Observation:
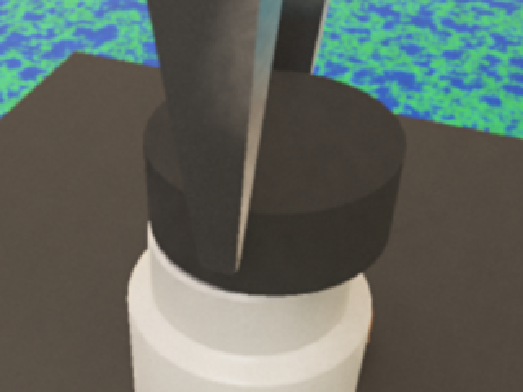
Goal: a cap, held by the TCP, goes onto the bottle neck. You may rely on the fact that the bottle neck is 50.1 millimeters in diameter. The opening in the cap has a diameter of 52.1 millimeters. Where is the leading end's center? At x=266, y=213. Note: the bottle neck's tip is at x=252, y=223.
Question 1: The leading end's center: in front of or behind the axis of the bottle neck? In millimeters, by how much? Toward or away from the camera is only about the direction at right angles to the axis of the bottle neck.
in front, 1 mm
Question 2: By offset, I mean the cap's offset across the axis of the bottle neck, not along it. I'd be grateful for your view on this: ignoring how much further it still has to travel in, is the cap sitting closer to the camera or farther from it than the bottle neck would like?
closer
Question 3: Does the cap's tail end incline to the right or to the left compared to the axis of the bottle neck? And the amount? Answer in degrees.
left, 1°
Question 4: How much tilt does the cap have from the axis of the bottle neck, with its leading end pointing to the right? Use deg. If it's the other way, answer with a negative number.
1
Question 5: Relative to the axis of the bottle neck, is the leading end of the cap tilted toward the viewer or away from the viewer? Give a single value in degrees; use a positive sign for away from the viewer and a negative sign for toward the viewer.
0
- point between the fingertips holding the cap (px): x=256, y=187
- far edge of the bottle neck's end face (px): x=257, y=165
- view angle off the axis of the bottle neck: 50°
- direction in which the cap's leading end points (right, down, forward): [0.07, 0.77, 0.63]
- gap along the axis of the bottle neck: 5 mm
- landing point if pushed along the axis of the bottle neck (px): x=265, y=227
